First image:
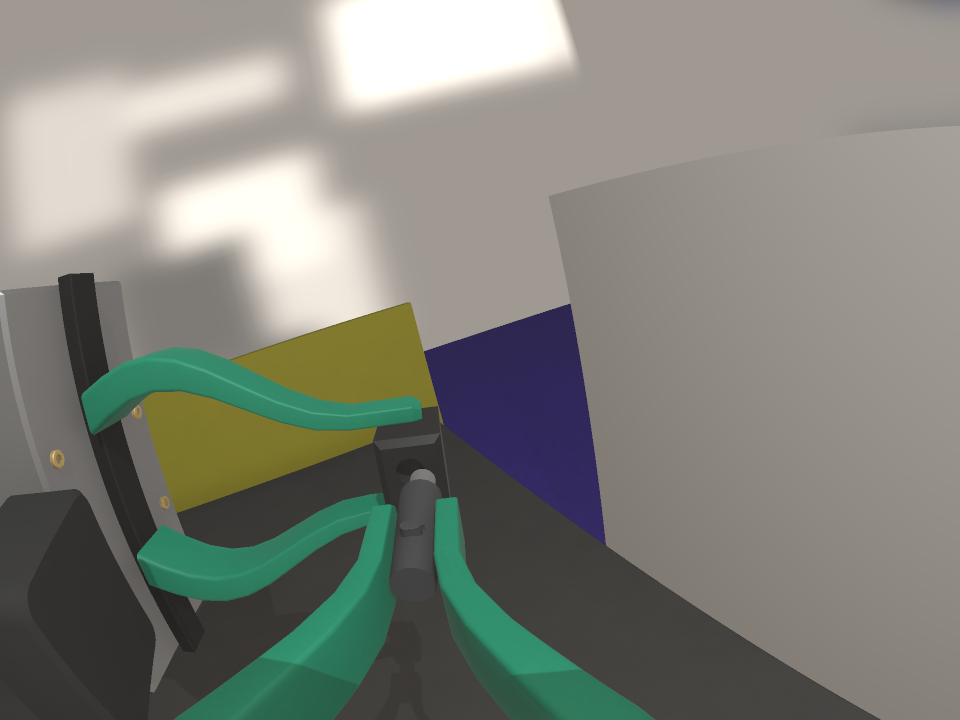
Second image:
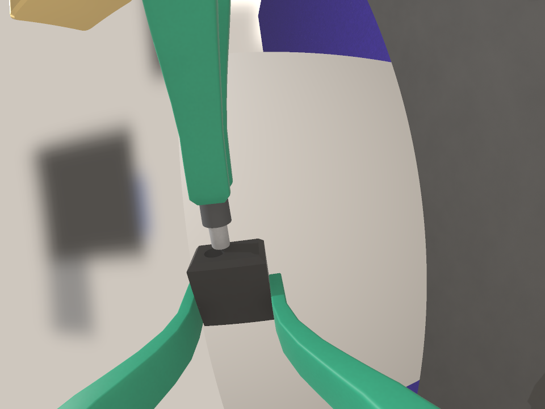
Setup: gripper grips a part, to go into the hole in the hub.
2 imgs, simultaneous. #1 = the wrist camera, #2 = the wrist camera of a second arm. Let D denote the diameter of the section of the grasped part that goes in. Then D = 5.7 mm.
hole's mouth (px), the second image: (214, 252)
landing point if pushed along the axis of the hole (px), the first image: (422, 477)
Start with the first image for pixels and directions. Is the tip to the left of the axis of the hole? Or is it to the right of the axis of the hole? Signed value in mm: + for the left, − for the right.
-2.9
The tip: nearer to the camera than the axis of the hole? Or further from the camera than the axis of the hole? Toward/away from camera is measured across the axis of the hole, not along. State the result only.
further
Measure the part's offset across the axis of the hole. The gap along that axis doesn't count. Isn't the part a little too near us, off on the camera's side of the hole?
No
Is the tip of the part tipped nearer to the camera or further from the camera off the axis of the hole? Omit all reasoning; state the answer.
nearer
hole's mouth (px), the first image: (410, 471)
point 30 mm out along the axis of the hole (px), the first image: (405, 546)
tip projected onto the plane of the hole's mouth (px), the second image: (221, 247)
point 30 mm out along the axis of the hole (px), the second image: (194, 152)
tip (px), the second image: (221, 245)
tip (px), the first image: (422, 479)
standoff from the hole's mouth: 0.9 mm
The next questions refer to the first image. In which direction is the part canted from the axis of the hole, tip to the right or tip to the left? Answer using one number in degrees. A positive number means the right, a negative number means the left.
2
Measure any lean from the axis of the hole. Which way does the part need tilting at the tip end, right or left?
Left
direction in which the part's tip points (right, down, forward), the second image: [0.07, 0.94, 0.34]
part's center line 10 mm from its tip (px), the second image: (215, 215)
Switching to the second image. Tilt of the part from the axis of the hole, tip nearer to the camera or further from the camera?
further
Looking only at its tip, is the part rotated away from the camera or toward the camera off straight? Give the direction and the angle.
Away from the camera, 3°
